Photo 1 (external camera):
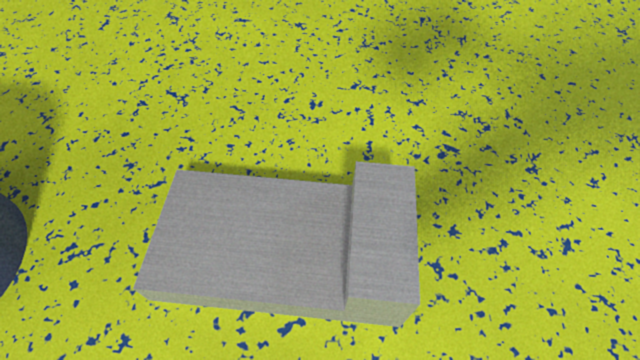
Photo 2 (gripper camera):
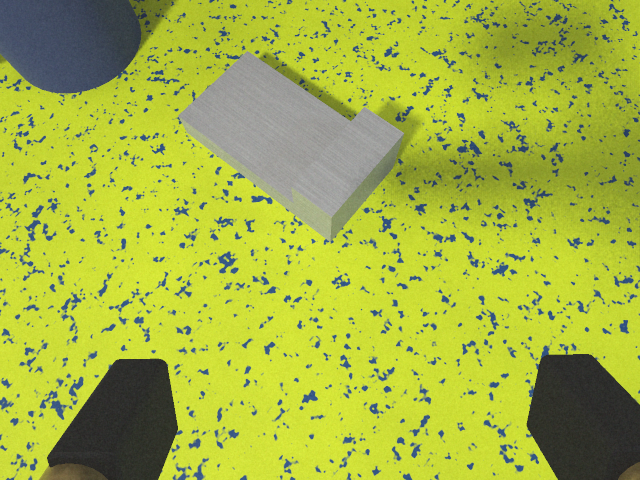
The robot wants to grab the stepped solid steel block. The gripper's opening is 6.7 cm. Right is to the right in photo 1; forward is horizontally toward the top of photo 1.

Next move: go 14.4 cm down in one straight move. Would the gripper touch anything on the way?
Yes.
